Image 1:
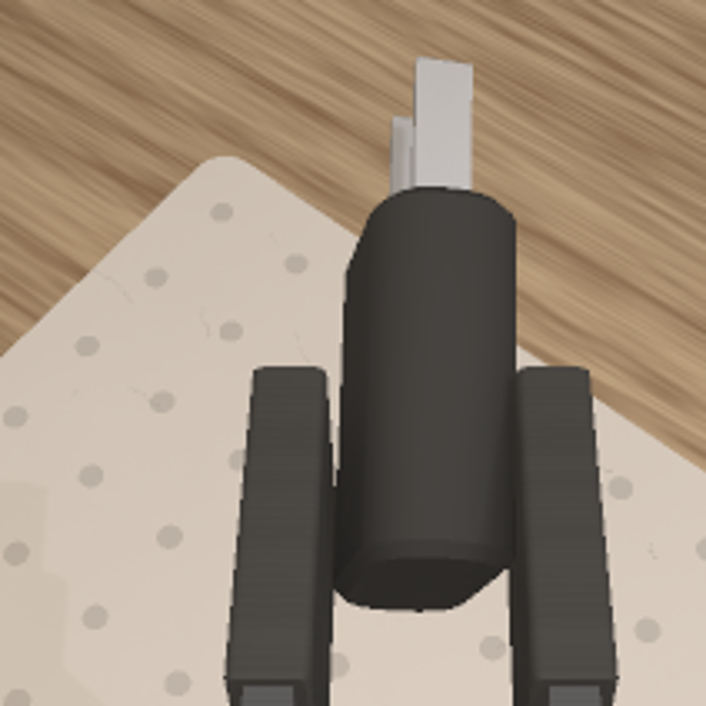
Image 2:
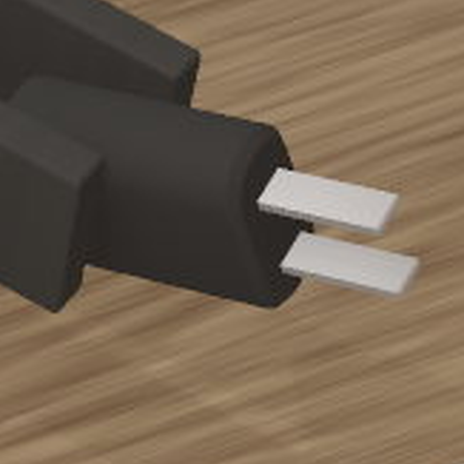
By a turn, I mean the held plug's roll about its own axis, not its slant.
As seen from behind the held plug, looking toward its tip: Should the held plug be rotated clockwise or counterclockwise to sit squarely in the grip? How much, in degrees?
counterclockwise, 12.9°
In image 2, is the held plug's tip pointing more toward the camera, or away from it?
toward
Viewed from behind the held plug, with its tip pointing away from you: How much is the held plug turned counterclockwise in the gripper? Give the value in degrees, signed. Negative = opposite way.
-12.9
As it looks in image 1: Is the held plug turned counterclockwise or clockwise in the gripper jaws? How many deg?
clockwise, 12.9°
